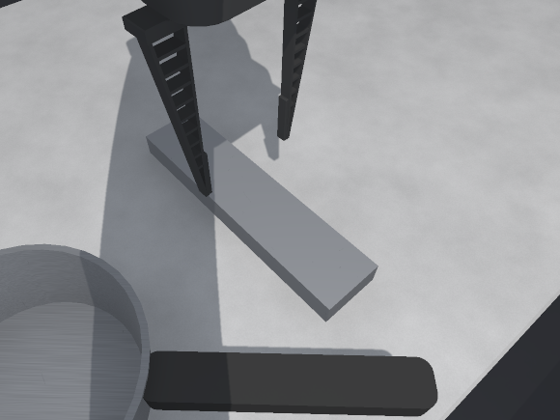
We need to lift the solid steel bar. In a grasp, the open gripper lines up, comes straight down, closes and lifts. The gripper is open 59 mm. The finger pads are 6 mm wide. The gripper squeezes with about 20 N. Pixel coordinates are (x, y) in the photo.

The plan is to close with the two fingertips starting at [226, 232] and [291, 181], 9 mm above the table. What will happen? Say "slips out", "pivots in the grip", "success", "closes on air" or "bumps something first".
success
